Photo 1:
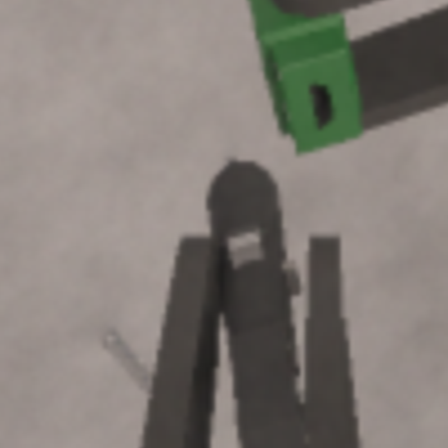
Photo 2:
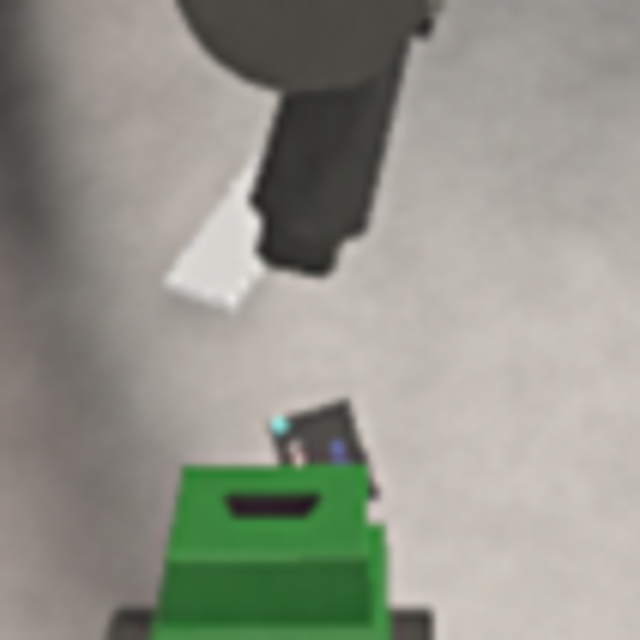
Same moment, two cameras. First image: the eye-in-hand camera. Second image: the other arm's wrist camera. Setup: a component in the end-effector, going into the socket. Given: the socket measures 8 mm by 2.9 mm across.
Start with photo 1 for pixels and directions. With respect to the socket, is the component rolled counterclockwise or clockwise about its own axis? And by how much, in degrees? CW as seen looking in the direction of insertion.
0°
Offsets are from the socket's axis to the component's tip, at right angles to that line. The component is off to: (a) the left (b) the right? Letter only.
a
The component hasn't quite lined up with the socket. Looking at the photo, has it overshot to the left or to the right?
It has overshot to the left.
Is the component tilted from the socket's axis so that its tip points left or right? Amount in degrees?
right, 1°
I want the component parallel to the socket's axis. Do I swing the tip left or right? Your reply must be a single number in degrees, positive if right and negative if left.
-1
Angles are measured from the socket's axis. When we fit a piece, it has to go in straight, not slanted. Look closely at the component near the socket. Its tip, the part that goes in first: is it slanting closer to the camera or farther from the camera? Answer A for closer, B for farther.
B
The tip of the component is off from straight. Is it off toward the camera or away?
away
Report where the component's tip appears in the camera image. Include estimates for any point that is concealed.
(240, 182)
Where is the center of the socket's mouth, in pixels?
(322, 104)
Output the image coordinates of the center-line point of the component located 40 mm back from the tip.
(265, 369)
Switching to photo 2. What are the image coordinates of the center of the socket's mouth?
(271, 506)
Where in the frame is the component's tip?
(293, 267)
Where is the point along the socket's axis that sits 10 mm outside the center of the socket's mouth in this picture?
(268, 399)
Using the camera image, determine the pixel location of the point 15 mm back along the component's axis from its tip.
(336, 110)
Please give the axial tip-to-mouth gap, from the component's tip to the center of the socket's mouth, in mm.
12.7 mm
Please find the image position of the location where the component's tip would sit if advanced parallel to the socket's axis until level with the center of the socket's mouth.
(297, 392)
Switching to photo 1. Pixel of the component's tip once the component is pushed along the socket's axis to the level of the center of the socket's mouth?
(228, 124)
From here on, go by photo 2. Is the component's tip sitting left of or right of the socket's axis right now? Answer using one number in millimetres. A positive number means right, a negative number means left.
2.4
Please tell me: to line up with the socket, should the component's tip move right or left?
left
